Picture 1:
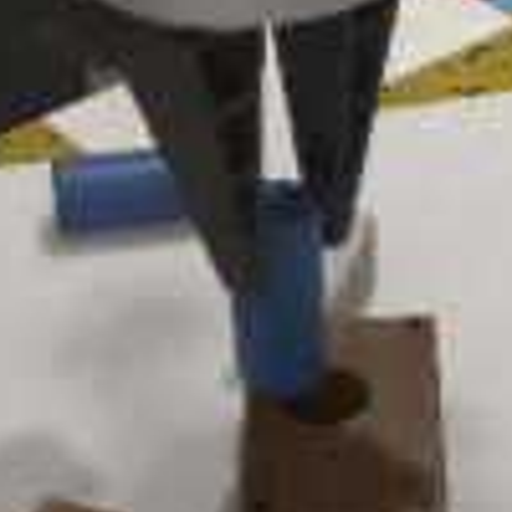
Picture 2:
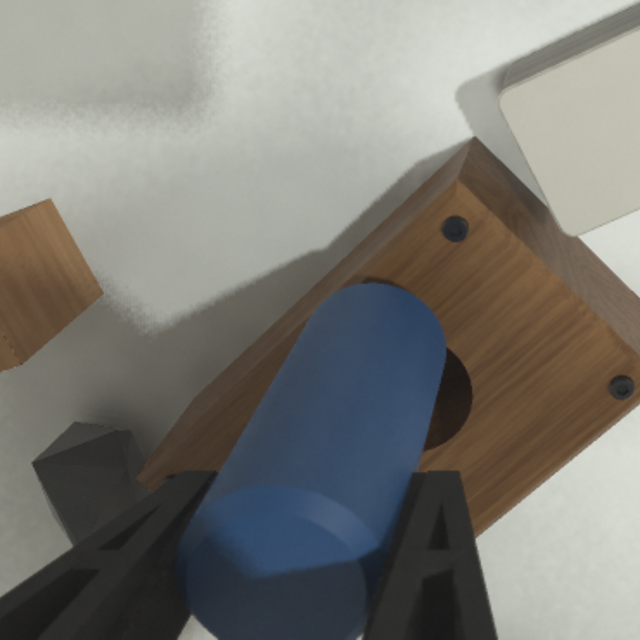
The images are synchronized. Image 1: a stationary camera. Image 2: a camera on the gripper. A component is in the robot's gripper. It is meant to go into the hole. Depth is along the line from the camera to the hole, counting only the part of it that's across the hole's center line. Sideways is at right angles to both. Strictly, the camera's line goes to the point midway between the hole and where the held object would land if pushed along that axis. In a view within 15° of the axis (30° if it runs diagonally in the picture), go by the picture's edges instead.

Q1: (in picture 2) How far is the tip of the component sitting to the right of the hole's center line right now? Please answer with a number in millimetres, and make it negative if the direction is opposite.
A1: -7.1
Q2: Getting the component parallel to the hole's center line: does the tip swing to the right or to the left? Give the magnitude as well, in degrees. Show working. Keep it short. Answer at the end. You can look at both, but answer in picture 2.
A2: Tip at (377, 342)
50 mm back along its center line: (285, 567)
If it were straight, that would be at (279, 567)
The difference has a component of 5.5 px to the right
At about 9.25 px/mm, that's 5.5 / 9.25 = 0.6 mm
Its rear end leans asin(0.6 / 50) = 1° that way, so its tip points to the left
Final answer: right, 1°
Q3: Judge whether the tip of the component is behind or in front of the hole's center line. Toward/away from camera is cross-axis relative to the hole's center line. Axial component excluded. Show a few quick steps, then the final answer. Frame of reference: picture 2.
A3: Picture 2: tip at (377, 342), hole at (404, 393)
Picture 1: tip at (282, 371), hole at (324, 395)
Let g be the gap along the axis, d the offset away from picture 2's camera, and s the offset to the right in picture 2
s ≈ -7.1 mm
In picture 2 it looks -6.3 mm out along the axis: 0.55 g + 0.84 d + 0.03 s = -6.3
In picture 1 it looks 6.8 mm out along the axis: 0.77 g - 0.59 d + 0.25 s = 6.8
Solving: g = 3.7 mm, d = -9.7 mm
Final answer: in front
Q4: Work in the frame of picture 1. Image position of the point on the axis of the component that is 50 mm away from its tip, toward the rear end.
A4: (274, 211)
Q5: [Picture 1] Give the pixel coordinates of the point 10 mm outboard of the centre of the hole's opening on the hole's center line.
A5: (322, 365)
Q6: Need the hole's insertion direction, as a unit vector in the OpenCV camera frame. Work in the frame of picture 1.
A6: [0.00, 0.80, 0.60]
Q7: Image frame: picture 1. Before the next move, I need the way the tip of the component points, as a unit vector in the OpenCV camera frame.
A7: [-0.01, 0.81, 0.59]
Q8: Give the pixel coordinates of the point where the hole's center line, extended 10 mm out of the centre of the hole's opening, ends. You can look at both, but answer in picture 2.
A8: (392, 427)
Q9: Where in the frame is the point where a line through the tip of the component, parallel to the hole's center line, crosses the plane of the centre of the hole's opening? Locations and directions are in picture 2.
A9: (382, 331)
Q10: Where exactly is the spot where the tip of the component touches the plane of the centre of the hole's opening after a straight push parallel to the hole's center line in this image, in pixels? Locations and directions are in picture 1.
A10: (283, 382)
